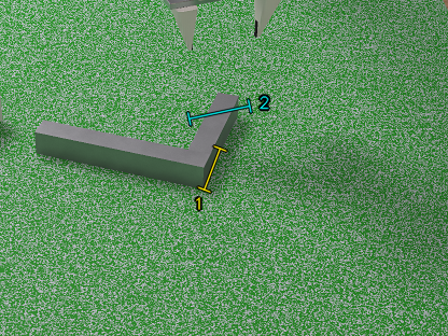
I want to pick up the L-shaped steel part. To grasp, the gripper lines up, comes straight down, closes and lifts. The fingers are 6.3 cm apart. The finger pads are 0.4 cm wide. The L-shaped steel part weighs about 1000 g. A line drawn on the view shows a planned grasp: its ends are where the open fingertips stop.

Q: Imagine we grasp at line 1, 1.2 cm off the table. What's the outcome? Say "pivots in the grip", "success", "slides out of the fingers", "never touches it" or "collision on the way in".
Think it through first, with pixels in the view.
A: Open fingertips: (204, 189) and (220, 148)
Way in: a finger hits the L-shaped steel part at (219, 136).
Answer: collision on the way in
